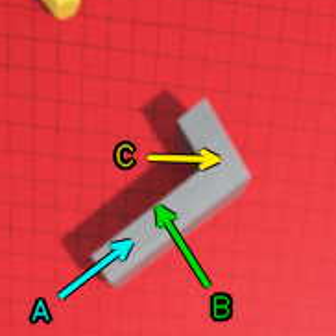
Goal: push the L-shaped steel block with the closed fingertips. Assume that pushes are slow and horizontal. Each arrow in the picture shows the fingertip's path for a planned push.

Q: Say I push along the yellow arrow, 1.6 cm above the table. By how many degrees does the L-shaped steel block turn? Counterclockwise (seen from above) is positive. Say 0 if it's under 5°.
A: -25

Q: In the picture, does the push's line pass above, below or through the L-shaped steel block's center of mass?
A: Above it

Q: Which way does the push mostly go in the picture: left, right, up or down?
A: right
